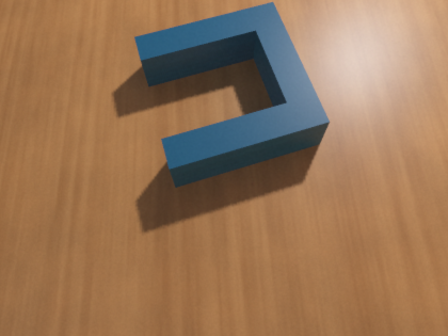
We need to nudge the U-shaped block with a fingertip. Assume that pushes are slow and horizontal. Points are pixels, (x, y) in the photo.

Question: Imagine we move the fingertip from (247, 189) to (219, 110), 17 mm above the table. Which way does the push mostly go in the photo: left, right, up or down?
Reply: up

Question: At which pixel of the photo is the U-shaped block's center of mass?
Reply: (239, 86)

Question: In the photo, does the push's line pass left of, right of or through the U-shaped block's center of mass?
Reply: Left of it

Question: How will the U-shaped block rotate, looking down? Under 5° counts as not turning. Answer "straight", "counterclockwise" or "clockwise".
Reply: clockwise
